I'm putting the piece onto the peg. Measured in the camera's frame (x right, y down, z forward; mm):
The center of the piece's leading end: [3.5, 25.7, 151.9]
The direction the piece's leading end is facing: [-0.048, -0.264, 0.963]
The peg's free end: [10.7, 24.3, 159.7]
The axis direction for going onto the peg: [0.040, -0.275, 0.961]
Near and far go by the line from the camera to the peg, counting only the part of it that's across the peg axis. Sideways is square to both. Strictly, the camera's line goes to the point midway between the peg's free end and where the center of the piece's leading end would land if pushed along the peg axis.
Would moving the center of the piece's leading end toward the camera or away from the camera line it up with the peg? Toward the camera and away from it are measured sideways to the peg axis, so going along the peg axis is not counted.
Away

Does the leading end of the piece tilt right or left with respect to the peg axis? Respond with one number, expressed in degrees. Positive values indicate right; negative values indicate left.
-5

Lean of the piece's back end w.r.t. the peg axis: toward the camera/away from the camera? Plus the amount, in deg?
Toward, 1°

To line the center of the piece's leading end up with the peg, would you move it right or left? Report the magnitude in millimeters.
Right, 6.9 mm
